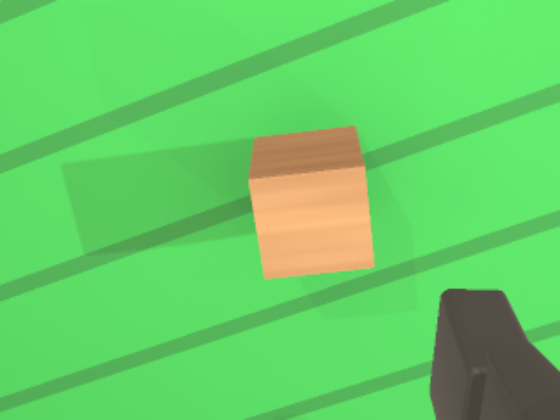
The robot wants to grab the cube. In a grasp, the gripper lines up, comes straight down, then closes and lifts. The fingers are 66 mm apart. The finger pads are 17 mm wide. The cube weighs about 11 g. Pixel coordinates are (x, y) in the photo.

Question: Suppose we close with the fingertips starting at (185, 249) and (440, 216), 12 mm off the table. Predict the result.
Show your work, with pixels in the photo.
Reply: Way in: clear.
The fingers overlap it by 15 mm from their tips.
Width at the pads: 26 mm
Once gripped, the pads press on it head-on.
Weight: about 11 g
Center of mass: (311, 199), 10 mm horizontally from the middle of where it's gripped
The pads can hold that.
Answer: It's held firmly, and lifts cleanly.
